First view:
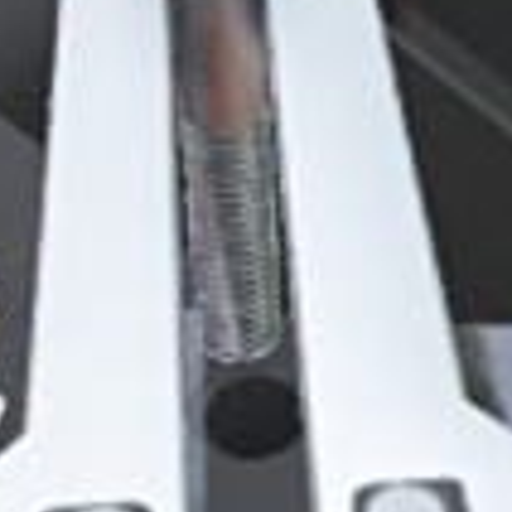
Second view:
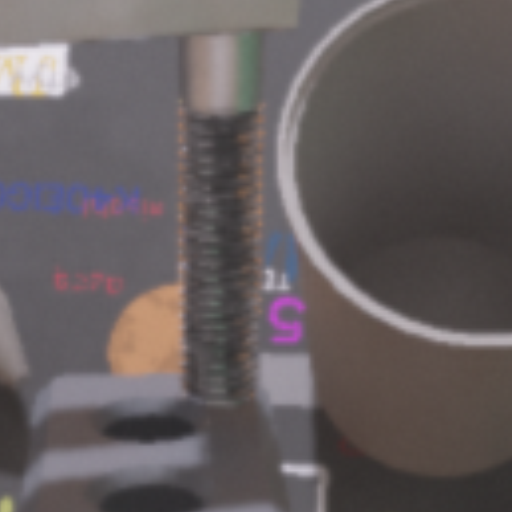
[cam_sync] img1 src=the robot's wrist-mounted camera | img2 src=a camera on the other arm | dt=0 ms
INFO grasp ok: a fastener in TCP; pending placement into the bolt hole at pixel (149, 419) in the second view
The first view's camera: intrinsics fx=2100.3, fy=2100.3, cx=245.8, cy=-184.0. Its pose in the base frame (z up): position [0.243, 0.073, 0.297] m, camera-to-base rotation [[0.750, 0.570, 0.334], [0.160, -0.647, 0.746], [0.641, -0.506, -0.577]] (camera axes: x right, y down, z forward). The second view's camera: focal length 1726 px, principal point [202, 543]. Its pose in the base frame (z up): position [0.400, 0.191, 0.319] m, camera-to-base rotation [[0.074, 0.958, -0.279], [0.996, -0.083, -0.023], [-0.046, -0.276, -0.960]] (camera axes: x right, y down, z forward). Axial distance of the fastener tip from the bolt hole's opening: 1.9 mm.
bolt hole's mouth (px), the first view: [252, 406]
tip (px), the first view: [240, 333]
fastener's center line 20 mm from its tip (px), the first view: [229, 182]
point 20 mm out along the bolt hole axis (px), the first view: [230, 258]
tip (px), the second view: [218, 392]
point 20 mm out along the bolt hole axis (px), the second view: [144, 223]
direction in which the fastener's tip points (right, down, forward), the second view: [0.00, 0.87, 0.50]
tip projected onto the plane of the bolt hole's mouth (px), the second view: [218, 409]
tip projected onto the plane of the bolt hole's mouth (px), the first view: [242, 346]

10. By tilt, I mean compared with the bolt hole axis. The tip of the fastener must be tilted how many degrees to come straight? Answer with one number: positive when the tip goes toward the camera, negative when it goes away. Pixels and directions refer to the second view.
+3°

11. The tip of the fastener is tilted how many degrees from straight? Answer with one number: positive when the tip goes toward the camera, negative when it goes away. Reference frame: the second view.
-3°

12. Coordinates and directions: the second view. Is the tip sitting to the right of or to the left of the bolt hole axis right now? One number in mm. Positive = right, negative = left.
6.9

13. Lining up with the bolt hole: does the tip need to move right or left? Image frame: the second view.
left

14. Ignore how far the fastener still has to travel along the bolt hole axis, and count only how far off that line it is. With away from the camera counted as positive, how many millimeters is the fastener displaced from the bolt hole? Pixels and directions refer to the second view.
2.2 mm

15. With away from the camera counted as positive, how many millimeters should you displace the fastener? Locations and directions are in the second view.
-2.2 mm

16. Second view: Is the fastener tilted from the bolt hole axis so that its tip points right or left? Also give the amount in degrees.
1 deg left

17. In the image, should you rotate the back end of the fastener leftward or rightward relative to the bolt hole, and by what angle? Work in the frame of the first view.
Leftward, 3°

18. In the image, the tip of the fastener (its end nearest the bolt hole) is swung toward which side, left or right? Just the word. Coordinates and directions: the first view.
left
